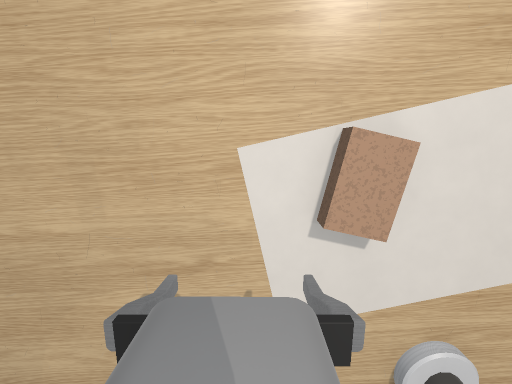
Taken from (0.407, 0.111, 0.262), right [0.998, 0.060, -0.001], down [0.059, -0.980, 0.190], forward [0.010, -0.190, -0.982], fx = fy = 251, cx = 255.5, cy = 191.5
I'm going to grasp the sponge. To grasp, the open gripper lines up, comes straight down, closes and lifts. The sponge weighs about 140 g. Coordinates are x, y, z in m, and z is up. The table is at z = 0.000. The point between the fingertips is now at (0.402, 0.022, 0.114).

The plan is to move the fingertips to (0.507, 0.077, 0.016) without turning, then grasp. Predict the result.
A finger hits the sponge on the way in.

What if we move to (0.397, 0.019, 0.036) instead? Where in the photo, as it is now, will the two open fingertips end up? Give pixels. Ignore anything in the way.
(198, 240) and (283, 240)

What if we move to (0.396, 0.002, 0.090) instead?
(179, 288) and (286, 288)
